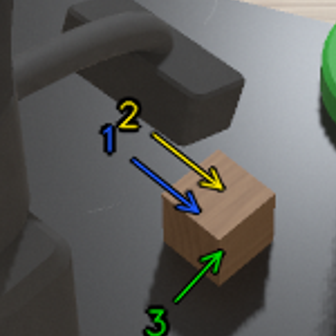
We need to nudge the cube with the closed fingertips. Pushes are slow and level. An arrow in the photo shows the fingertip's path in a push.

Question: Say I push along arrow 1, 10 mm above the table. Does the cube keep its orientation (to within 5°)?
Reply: Yes
